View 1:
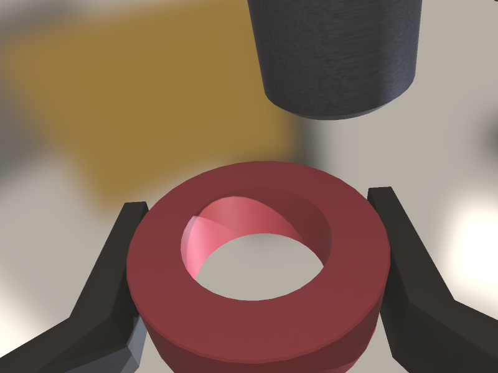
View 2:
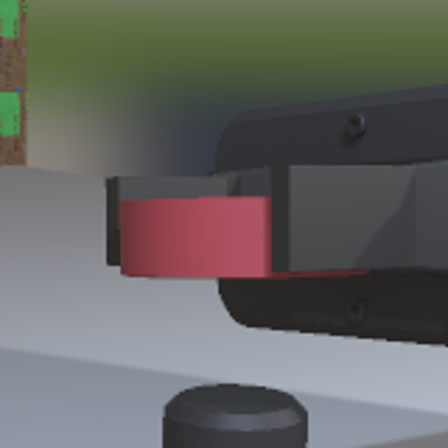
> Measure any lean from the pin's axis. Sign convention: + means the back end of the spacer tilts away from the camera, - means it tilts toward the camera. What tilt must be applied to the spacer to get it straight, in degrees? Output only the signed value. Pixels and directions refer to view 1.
+2
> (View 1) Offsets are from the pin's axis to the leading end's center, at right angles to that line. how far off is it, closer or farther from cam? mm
closer, 14.3 mm
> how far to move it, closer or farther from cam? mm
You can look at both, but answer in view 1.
farther, 14.3 mm
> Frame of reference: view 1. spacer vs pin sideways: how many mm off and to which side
16.7 mm, left
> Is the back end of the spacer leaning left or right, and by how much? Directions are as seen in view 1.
Left, 6°
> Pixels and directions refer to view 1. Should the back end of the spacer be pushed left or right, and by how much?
Right, 6°
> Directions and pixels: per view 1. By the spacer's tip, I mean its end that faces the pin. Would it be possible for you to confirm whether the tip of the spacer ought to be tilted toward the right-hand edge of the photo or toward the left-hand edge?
It ought to be tilted toward the left-hand edge.
